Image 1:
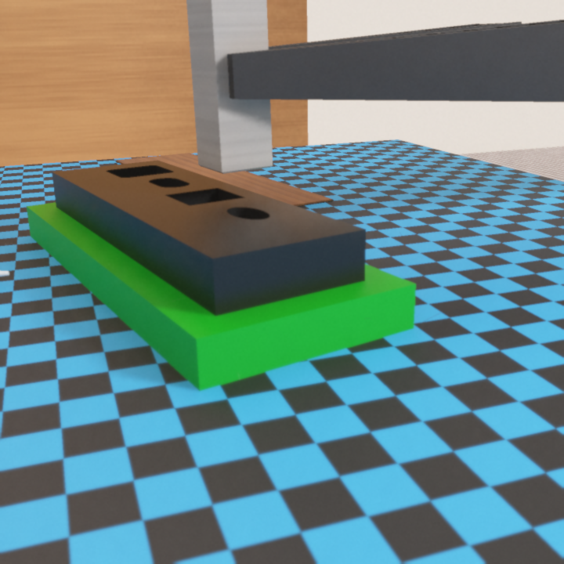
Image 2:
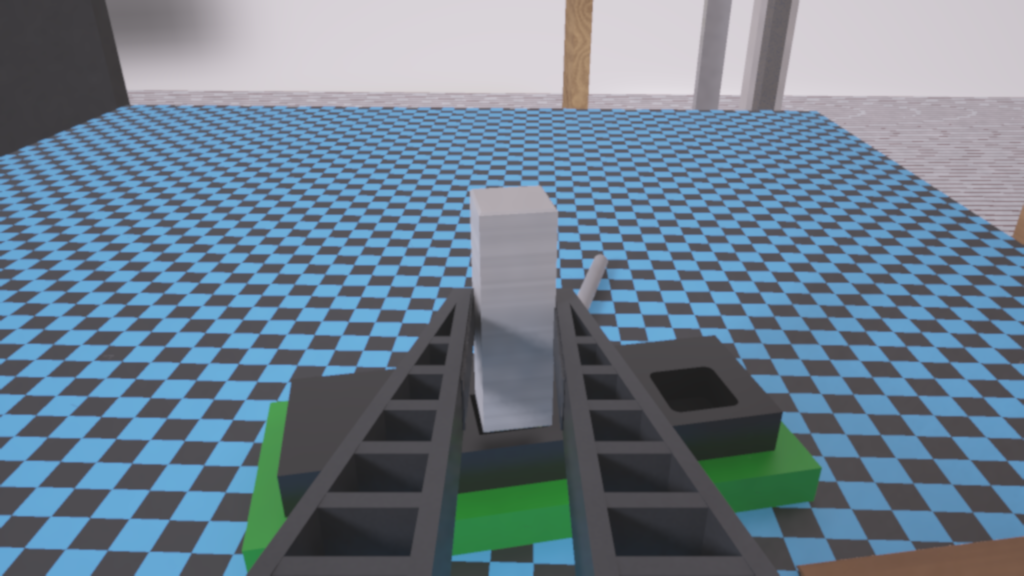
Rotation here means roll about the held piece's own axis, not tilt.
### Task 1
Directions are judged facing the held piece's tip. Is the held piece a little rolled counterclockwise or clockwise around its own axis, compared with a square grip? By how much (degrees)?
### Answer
Clockwise, 10°
